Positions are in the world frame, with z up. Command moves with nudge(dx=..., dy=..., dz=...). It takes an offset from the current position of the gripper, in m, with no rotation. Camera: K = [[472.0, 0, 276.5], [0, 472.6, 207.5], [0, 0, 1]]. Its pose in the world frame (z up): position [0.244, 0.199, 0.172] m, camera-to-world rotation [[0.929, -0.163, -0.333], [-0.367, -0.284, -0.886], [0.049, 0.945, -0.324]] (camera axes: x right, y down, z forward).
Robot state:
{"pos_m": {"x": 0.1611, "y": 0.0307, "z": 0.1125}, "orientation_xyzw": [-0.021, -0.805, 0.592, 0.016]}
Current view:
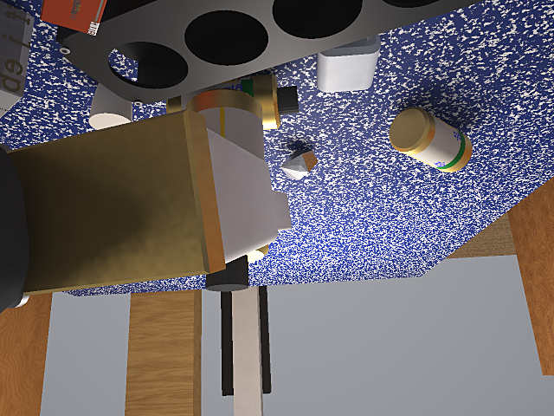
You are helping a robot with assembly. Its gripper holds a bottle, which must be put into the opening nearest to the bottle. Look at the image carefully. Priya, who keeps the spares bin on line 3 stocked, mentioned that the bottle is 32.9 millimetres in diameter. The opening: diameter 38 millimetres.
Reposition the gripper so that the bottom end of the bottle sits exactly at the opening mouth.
nudge(dx=0.0019, dy=0.0000, dz=-0.0342)

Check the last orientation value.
[-0.021, -0.805, 0.592, 0.016]
